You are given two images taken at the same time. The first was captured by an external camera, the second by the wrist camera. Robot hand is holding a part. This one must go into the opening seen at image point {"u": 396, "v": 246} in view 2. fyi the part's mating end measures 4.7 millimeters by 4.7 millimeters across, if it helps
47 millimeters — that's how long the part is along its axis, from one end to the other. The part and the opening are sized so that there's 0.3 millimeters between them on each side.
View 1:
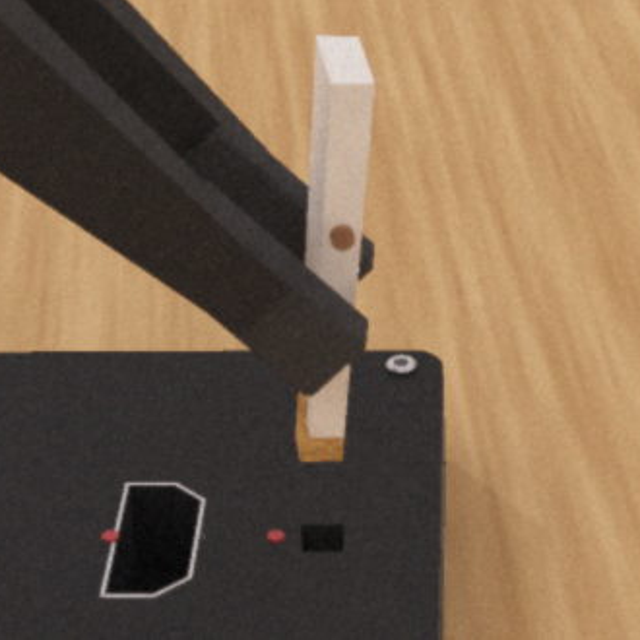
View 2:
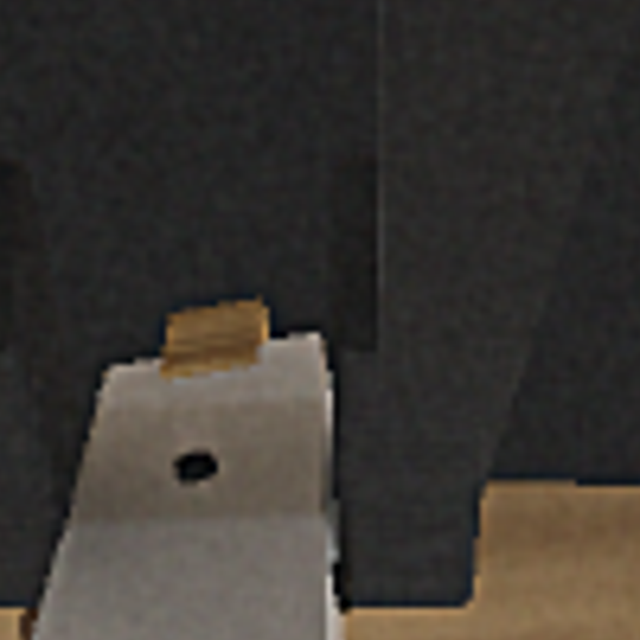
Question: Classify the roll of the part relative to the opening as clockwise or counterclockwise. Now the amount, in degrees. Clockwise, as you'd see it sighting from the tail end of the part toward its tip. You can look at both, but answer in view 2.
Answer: 10.1° counterclockwise
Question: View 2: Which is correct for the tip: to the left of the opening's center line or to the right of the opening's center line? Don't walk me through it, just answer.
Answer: Left
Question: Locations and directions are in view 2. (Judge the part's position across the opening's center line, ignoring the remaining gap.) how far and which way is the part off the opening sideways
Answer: 7.8 mm left
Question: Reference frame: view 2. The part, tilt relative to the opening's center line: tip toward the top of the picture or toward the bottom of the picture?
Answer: Up
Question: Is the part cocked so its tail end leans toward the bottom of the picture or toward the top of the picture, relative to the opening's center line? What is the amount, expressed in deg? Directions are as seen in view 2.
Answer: 5.6° down
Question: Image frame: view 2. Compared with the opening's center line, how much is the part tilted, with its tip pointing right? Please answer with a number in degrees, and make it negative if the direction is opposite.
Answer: -3.1
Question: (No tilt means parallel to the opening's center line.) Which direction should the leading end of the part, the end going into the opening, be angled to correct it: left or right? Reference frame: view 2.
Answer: right
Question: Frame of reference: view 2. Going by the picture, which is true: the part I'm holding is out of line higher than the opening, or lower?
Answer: lower
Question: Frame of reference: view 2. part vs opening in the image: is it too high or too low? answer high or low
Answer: low
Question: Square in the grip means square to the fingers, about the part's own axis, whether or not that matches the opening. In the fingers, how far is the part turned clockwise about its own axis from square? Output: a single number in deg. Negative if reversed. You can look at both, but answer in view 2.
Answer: -10.1
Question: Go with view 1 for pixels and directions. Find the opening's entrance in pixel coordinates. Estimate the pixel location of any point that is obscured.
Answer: [321, 538]
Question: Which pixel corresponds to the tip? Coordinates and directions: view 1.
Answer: [318, 450]
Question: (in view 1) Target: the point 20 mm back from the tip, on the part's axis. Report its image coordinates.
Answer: [329, 290]
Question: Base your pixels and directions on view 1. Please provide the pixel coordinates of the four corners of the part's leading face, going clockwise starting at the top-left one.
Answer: [295, 439], [337, 438], [342, 461], [300, 461]
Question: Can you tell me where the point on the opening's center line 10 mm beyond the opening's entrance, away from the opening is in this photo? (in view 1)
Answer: [318, 467]
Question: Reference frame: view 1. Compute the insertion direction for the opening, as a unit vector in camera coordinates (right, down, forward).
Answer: [0.04, 0.90, 0.44]
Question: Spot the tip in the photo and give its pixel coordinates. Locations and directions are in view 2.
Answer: [225, 347]
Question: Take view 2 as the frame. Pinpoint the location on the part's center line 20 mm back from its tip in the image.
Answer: [206, 515]
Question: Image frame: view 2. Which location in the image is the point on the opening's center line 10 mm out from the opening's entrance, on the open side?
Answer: [388, 293]
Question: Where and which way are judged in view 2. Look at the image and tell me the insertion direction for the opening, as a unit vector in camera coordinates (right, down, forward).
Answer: [0.05, -0.42, 0.91]
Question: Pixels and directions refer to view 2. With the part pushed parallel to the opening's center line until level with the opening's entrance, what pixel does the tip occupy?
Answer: [256, 259]
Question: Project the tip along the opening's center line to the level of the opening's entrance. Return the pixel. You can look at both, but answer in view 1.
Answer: [325, 579]
